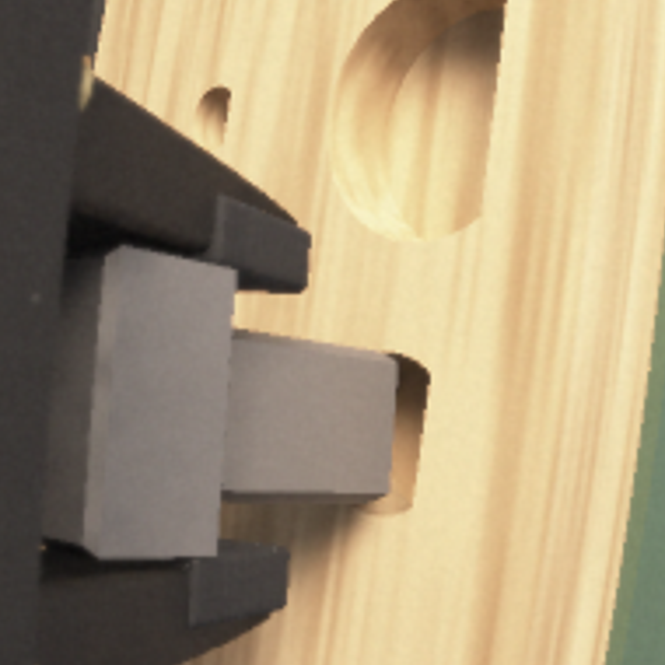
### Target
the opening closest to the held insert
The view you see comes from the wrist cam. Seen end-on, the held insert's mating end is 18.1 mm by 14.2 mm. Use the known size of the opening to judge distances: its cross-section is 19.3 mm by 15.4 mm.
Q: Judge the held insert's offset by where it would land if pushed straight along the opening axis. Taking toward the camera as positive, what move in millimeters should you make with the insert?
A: 2 mm
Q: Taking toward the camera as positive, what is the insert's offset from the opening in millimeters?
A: -2 mm
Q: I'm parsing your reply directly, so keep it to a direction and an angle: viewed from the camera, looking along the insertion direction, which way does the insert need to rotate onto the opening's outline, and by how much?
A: clockwise 5.7°
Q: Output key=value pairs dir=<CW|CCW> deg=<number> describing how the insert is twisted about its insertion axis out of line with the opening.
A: dir=CCW deg=5.7
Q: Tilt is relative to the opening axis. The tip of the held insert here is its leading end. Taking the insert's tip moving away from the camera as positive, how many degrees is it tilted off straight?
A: 2.2°
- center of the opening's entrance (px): (383, 434)
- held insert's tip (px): (358, 426)
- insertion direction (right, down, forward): [0.66, 0.15, 0.74]
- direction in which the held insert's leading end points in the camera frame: [0.63, 0.15, 0.76]
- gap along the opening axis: 2 mm
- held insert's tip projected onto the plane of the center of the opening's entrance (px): (370, 427)
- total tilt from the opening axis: 2.2 deg
